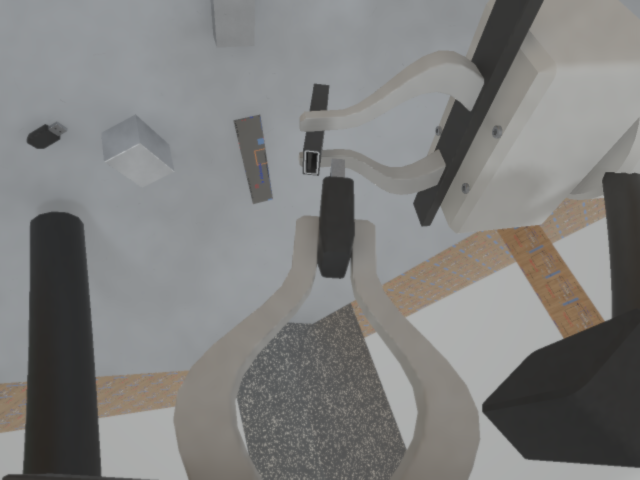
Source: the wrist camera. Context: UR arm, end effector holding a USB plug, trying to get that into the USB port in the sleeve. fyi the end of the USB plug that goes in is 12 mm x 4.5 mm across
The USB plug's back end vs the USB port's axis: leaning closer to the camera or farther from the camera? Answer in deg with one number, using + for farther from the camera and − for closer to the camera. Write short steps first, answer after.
If it were straight, the USB plug would be seen about 47° from end-on
It's seen about 41° from end-on
Its back end leans 47 - 41 = 6° closer to the camera, so its leading end points farther from the camera
Final answer: -6
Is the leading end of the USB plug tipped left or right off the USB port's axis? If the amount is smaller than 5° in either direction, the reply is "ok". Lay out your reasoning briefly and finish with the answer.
Leading end at (336, 172)
30 mm back along its center line: (335, 239)
If it were straight, that would be at (330, 244)
The difference has a component of 4.1 px right
At about 3.32 px/mm, that's 4.1 / 3.32 = 1.2 mm
Its back end leans asin(1.2 / 30) = 2° that way, so its leading end points left
Final answer: ok
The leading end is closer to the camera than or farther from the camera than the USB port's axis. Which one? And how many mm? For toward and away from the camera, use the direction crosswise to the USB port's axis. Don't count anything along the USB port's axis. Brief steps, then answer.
Leading end at (336, 172), USB port at (311, 162)
Gap along the axis ≈ 20.8 mm
Pushed straight in, it lands at (340, 131)
Its miss has a component of 34.9 px closer to the camera
Scale that way ≈ 1.89 px/mm
Offset = 34.9 / 1.89 = 18.5 mm
Final answer: Closer, 18.5 mm
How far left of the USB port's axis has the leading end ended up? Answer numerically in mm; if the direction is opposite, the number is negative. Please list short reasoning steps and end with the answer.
Leading end at (336, 172), USB port at (311, 162)
Gap along the axis ≈ 20.8 mm
Pushed straight in, it lands at (340, 131)
Its miss has a component of 25.1 px right
Scale that way ≈ 2.54 px/mm
Offset = 25.1 / 2.54 = 9.9 mm
Final answer: -9.9
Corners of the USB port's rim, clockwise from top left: (306, 151), (317, 152), (316, 173), (305, 172)
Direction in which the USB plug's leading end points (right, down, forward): [0.04, -0.77, 0.63]
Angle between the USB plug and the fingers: 9°
